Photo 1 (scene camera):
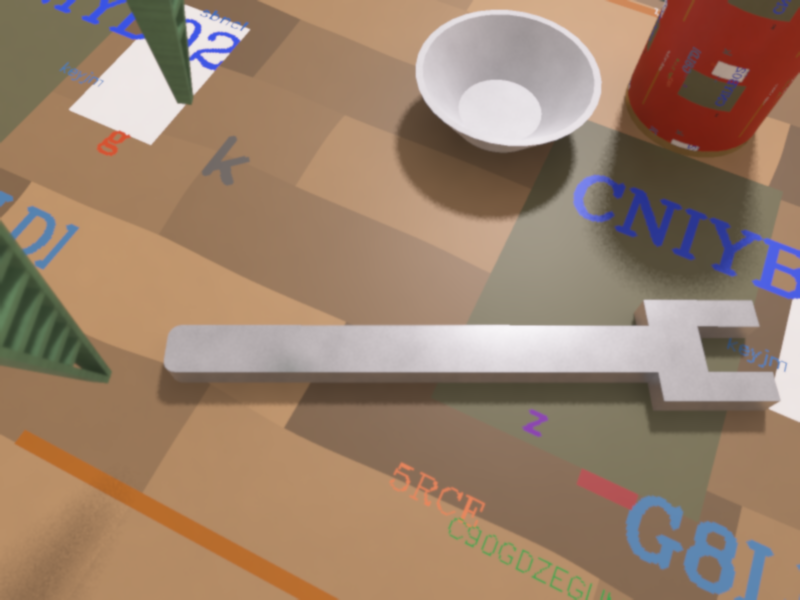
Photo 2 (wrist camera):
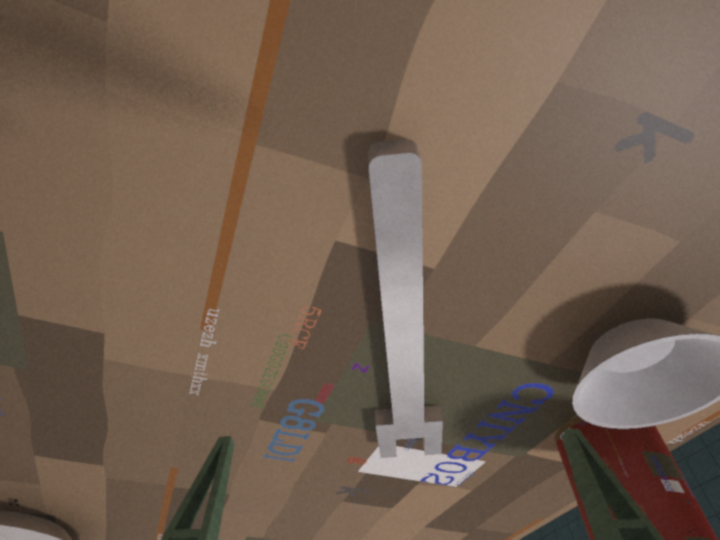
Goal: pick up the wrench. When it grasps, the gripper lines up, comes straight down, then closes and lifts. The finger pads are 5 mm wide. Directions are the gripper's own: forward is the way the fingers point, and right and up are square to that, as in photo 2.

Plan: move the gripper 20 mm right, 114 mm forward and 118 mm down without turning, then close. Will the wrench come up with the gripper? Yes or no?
Yes

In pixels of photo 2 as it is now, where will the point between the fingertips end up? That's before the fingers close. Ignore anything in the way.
(408, 360)
